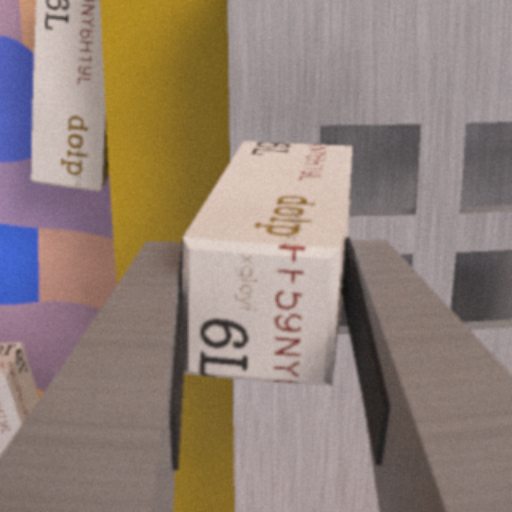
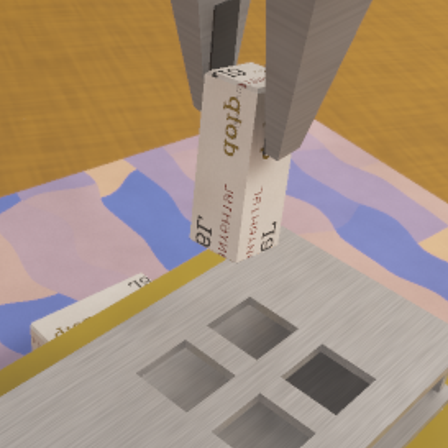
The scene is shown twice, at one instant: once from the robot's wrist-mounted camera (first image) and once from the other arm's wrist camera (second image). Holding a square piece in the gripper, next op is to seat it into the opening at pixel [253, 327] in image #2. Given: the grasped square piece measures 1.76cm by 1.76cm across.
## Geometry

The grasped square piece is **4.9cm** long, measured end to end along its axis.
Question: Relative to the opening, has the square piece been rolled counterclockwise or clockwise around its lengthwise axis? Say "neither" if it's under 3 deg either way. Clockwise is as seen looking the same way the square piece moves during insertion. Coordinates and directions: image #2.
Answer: neither

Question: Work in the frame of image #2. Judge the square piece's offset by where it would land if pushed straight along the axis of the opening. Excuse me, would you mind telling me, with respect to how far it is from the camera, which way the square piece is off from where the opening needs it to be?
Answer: Too far from the camera

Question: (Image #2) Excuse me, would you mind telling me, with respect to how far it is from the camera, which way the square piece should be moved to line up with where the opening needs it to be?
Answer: Nearer the camera

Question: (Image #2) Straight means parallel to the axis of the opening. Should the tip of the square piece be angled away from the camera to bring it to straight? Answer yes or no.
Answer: yes

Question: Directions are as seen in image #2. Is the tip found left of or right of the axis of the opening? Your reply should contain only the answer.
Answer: left

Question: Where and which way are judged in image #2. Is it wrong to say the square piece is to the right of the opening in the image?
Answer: Yes
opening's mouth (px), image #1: (369, 171)
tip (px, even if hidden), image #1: (296, 194)
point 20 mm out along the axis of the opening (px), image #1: (379, 217)
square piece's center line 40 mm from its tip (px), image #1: (267, 288)
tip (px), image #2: (233, 244)
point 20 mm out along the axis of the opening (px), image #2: (261, 272)
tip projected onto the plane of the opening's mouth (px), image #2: (227, 296)
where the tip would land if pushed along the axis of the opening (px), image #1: (295, 150)
